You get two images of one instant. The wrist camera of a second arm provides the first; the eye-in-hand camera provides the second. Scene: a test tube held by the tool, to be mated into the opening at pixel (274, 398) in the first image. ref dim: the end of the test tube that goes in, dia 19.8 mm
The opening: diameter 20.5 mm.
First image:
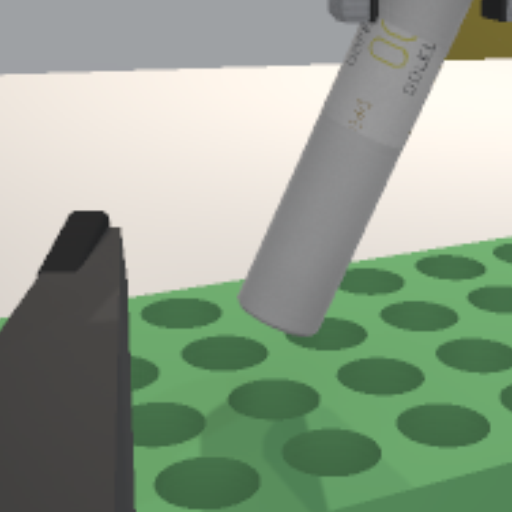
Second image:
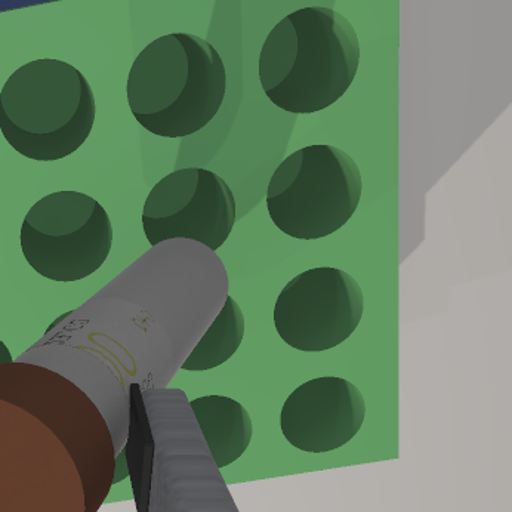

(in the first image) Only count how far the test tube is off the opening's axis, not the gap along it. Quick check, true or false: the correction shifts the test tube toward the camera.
True

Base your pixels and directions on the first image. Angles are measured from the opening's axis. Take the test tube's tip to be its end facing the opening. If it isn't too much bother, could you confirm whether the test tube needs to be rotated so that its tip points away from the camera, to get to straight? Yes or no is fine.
Yes

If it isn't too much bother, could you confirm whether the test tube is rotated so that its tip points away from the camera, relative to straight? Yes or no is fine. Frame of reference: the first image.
No

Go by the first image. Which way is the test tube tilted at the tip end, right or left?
Left

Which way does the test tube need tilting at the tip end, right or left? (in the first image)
Right

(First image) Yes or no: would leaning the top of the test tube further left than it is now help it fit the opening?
yes
